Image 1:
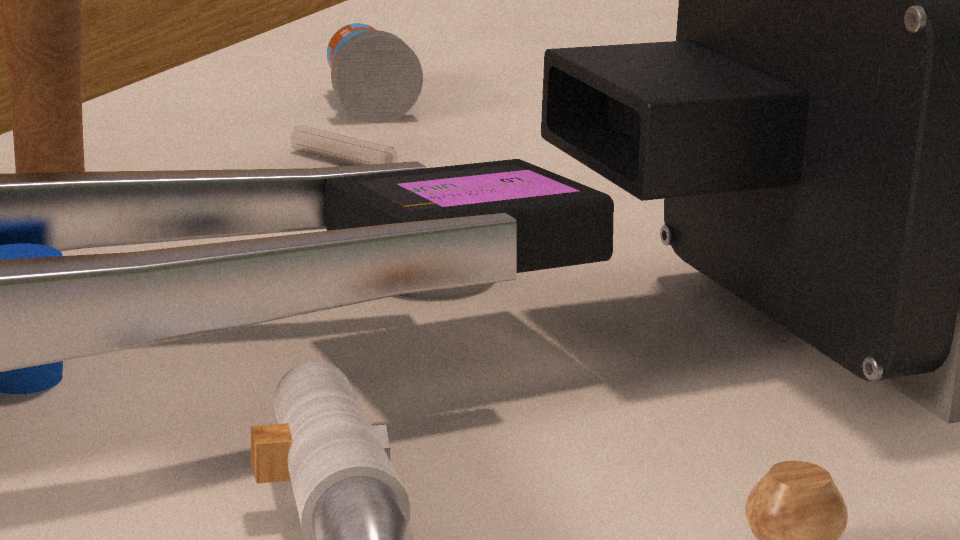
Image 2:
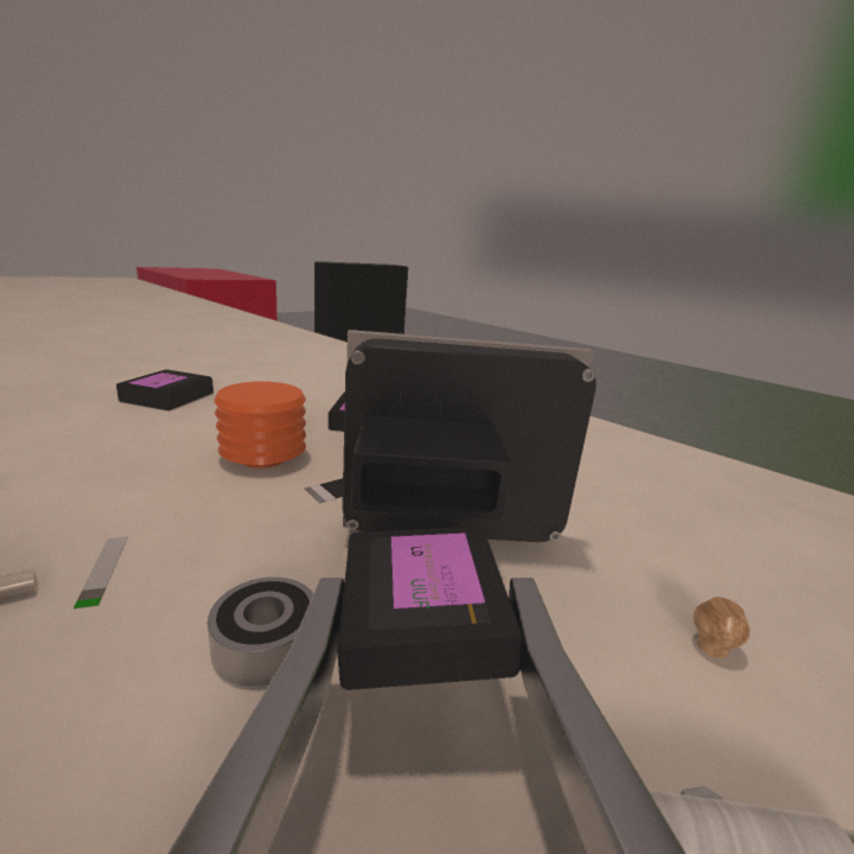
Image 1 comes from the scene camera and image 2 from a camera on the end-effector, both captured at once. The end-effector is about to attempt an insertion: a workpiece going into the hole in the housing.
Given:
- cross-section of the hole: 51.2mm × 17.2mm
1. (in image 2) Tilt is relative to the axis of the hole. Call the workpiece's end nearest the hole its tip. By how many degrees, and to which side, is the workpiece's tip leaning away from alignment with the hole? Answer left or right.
4 degrees, left
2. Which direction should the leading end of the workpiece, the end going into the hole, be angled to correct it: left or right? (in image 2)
right
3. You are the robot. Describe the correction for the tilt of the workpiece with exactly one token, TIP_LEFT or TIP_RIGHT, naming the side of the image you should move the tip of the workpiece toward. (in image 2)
TIP_RIGHT
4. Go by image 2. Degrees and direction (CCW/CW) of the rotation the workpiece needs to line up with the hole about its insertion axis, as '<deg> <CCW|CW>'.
5 CW
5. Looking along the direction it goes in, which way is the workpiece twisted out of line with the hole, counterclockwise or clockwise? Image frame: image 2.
It's twisted 5° counterclockwise out of line.
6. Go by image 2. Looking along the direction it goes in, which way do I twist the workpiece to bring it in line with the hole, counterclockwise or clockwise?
Twist it 5° clockwise.
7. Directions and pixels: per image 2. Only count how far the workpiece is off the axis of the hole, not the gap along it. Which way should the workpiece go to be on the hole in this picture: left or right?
right
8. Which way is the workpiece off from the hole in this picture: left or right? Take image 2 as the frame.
left
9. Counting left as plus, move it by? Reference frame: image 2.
-5.5 mm
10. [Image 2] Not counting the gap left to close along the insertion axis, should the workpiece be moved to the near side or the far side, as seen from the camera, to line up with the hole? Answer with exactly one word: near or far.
near
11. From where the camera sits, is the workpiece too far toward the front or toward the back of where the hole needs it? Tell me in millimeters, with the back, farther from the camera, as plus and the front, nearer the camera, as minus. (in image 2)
+22.2 mm
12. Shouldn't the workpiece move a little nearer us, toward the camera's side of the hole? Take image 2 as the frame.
Yes
